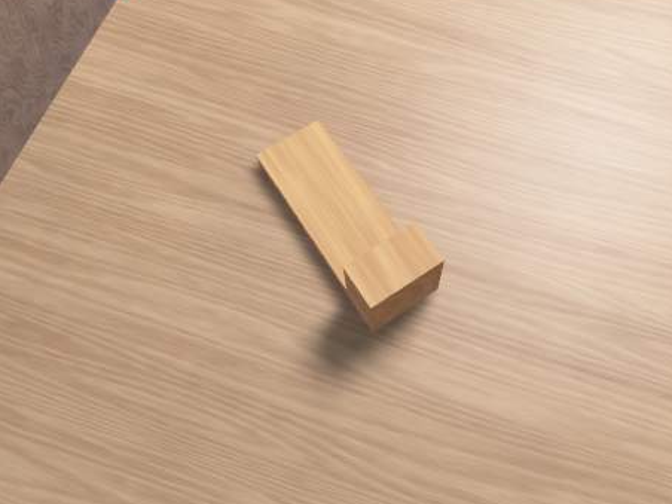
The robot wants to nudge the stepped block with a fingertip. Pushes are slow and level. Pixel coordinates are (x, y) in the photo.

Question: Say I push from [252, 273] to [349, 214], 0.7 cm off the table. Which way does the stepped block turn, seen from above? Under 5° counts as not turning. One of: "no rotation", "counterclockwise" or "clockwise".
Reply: clockwise
